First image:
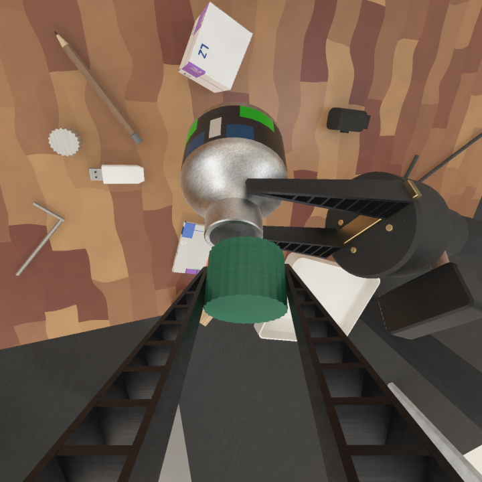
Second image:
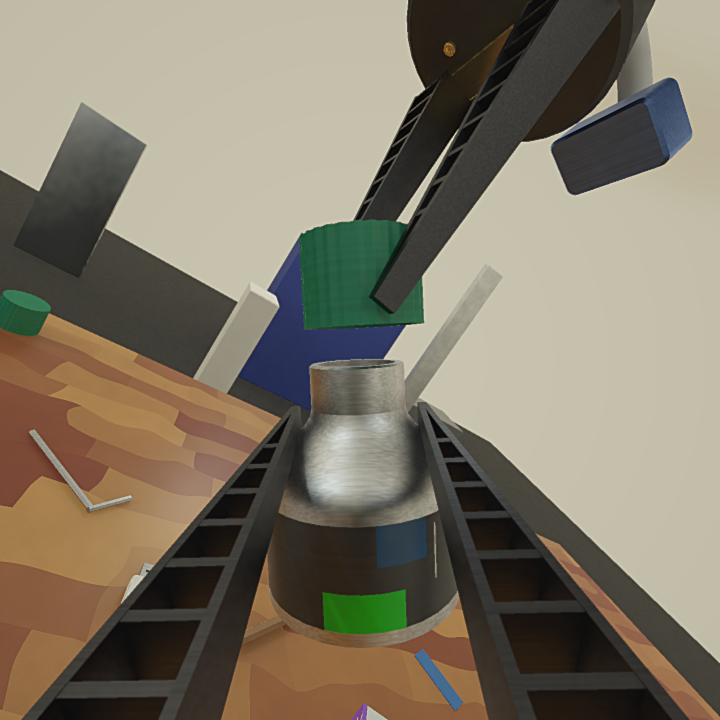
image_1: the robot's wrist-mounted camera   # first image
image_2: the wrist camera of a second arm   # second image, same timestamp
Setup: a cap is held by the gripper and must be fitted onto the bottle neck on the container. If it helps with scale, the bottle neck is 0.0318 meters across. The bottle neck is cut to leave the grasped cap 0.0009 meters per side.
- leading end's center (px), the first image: [246, 257]
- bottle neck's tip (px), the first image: [233, 238]
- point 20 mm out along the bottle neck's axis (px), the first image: [233, 271]
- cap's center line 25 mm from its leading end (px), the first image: [245, 304]
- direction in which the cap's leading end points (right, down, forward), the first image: [0.02, -0.83, 0.56]
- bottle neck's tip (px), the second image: [356, 362]
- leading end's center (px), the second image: [364, 326]
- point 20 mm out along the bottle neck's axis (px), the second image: [354, 303]
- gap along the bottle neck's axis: 12.1 mm
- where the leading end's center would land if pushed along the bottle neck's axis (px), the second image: [365, 364]
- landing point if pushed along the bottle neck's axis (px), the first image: [245, 237]
